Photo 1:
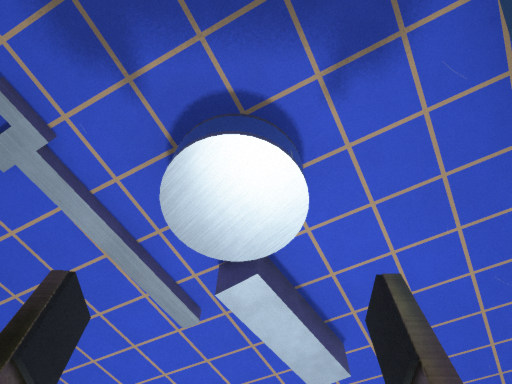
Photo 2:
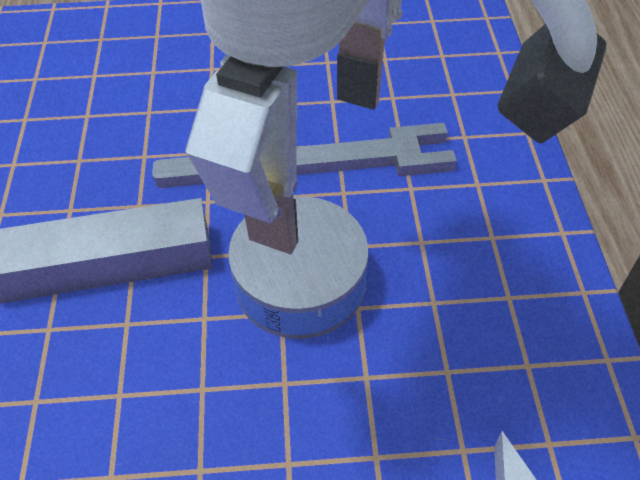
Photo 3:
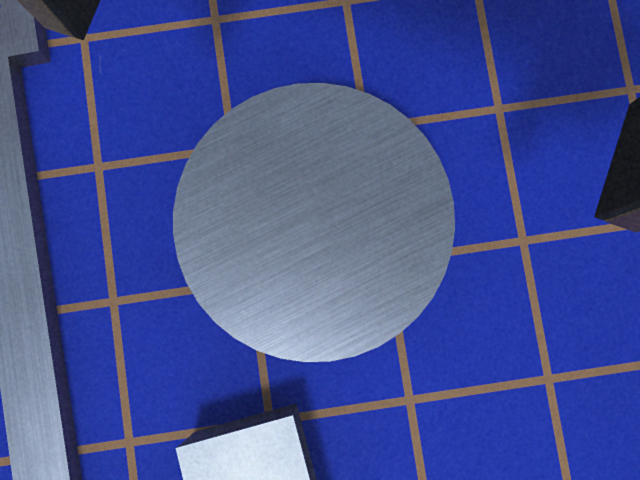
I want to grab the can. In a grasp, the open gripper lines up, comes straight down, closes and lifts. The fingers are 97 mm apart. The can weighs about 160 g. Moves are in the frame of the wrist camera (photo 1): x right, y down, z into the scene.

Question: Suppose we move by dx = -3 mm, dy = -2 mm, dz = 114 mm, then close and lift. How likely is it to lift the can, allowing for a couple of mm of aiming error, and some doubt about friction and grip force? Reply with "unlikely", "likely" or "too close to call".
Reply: unlikely

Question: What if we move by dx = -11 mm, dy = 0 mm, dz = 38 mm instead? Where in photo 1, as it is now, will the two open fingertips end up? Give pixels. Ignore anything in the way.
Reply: [101, 269] and [318, 272]

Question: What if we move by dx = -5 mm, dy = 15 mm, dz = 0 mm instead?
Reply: [69, 338] and [355, 341]

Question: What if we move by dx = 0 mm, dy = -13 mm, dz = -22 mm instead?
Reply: [45, 269] and [395, 272]

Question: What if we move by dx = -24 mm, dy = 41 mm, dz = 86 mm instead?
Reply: [116, 321] and [281, 323]
